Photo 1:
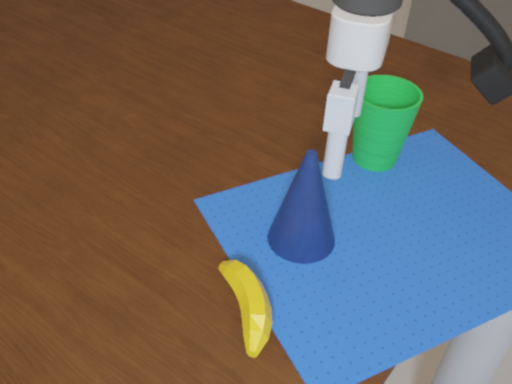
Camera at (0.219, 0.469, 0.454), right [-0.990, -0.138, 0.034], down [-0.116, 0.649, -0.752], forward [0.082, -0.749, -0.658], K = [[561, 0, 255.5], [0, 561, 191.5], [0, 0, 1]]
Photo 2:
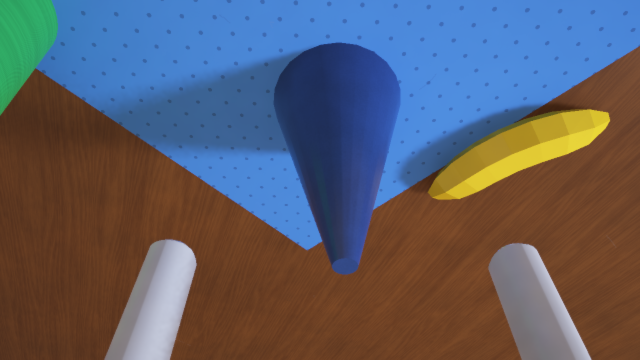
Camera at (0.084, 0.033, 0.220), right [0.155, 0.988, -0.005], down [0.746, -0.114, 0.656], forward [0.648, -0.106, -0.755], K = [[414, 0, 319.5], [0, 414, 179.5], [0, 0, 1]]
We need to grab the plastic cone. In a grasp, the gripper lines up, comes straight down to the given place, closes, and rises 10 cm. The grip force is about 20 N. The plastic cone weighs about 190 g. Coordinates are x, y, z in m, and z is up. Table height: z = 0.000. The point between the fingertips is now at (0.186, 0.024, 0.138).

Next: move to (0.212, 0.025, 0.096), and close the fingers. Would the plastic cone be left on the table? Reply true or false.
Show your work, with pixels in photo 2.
Open fingertips: (242, 214) and (454, 216)
Their height above the table: 0.096 m
Way in: clear.
The fingers overlap it by 0.025 m from their tips.
Width at the pads: 0.022 m
Once gripped, the pads press on it about 15° from head-on.
Weight: about 190 g
Center of mass: (338, 137), 0.002 m horizontally from the middle of where it's gripped
The pads can hold that.
Answer: false
